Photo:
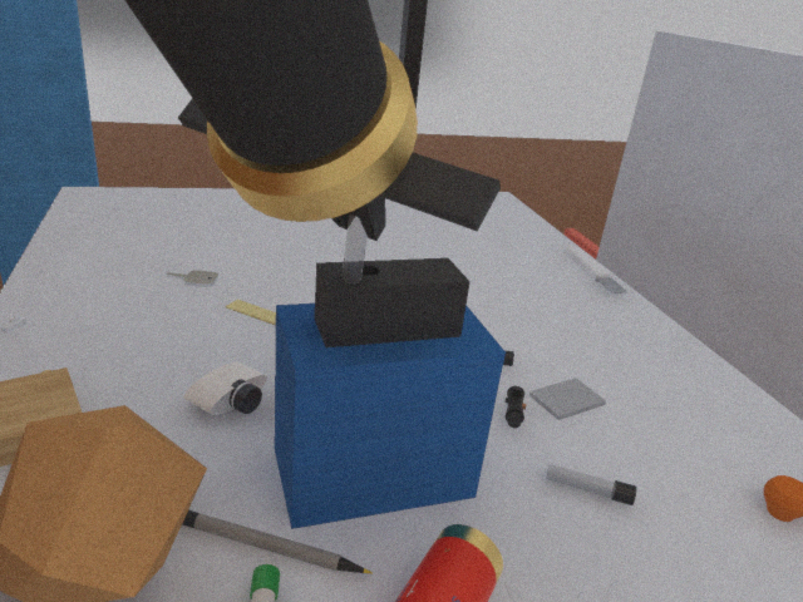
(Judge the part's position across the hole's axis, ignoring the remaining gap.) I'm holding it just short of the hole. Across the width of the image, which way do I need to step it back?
To the right.
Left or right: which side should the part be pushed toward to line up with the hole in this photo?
right
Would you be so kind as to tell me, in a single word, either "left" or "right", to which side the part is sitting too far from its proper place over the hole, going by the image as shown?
left
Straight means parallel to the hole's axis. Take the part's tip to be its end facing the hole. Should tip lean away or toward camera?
toward
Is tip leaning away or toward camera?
away
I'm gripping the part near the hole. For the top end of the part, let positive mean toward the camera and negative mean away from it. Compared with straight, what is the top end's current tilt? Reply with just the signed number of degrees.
14
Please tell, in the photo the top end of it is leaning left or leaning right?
right
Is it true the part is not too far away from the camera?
Yes
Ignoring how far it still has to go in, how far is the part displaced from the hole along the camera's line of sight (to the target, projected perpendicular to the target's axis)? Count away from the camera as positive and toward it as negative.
-13.0 mm
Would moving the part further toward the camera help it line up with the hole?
No
